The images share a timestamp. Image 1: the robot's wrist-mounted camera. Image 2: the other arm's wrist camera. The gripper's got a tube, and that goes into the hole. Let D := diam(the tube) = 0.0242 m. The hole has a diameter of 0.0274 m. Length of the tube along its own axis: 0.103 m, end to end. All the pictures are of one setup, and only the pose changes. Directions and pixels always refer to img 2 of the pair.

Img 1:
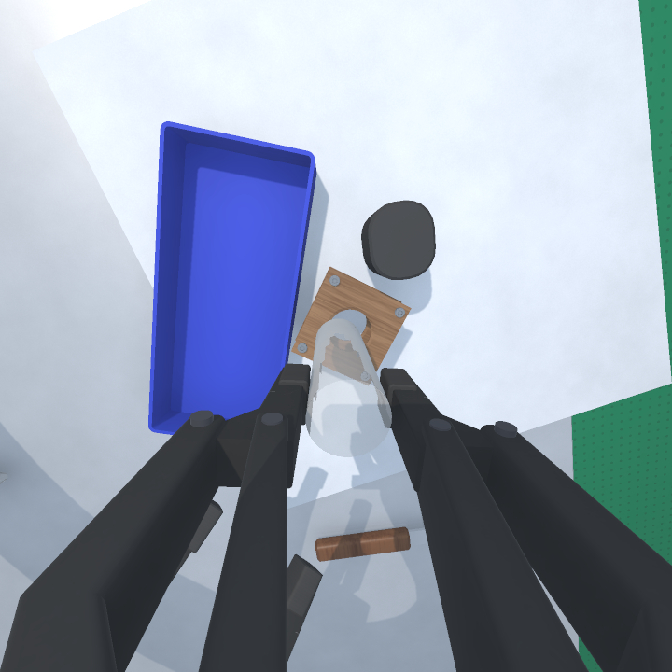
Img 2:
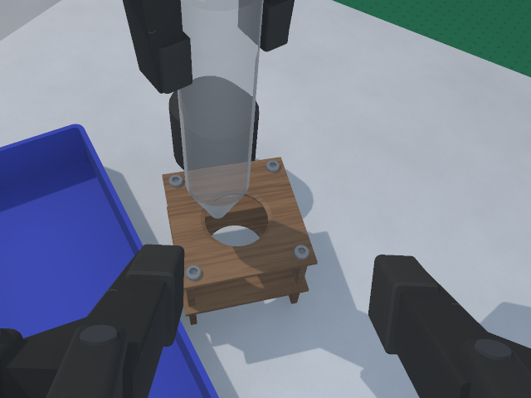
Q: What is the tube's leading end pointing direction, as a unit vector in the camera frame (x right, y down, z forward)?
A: [-0.07, 0.59, 0.80]

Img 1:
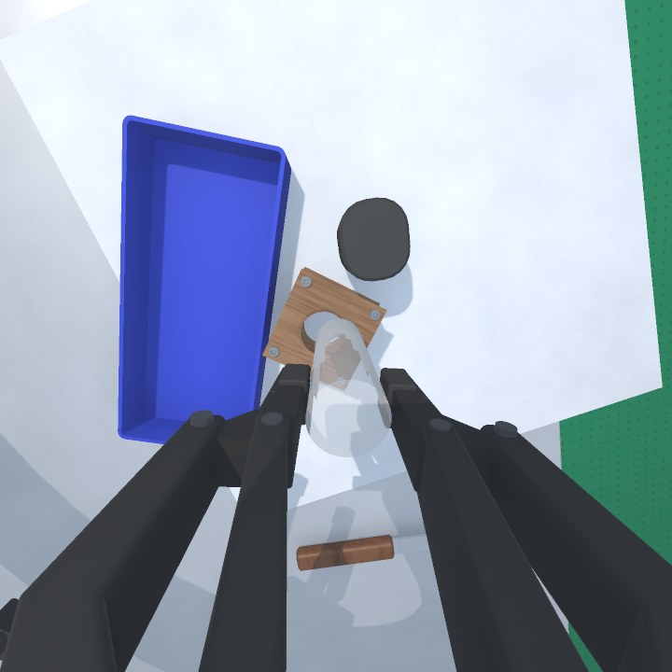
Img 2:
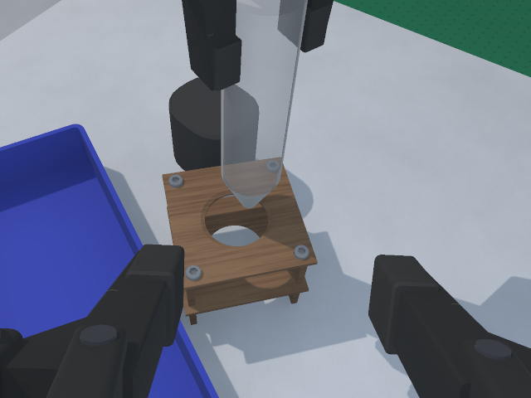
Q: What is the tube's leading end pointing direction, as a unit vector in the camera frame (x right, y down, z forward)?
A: [-0.07, 0.59, 0.81]

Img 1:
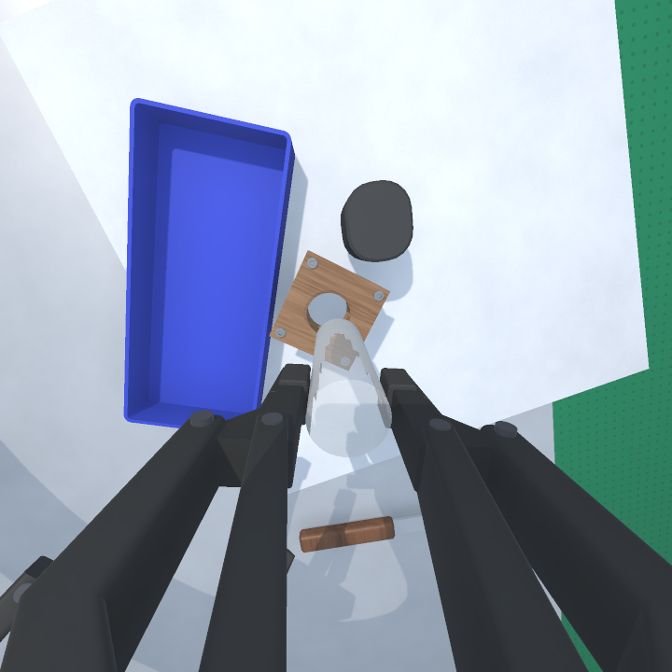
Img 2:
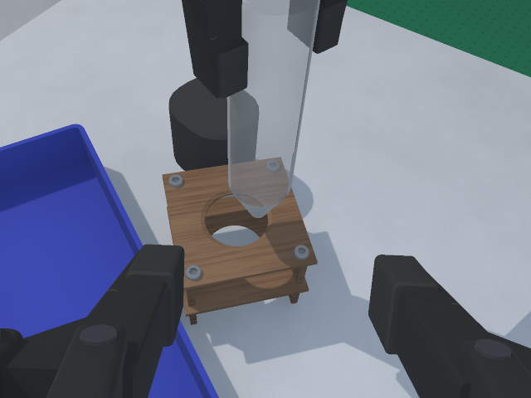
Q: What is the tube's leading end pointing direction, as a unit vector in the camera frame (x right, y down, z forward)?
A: [-0.05, 0.58, 0.81]

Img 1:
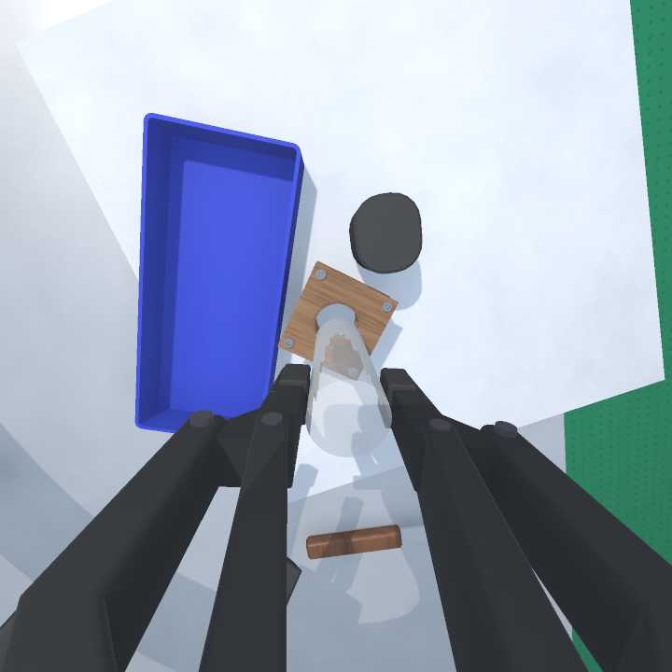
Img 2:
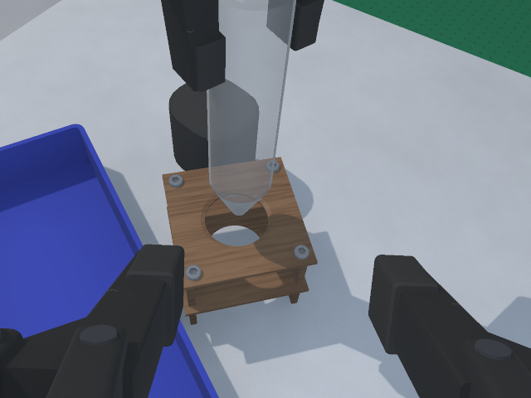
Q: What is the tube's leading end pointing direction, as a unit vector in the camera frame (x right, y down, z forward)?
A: [-0.07, 0.59, 0.80]

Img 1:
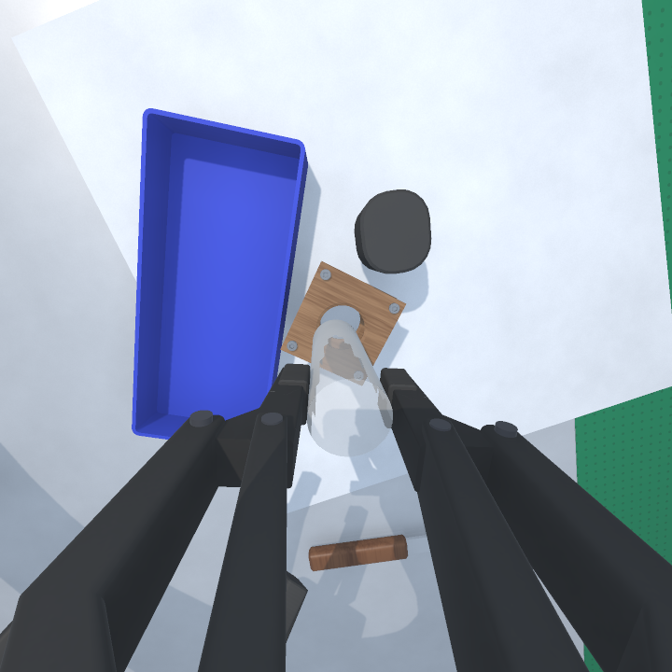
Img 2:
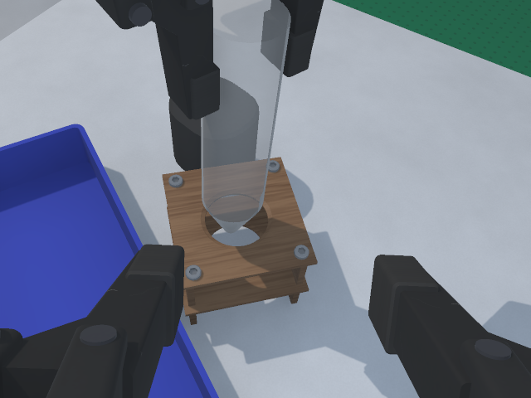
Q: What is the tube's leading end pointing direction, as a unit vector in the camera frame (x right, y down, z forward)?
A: [-0.09, 0.60, 0.80]
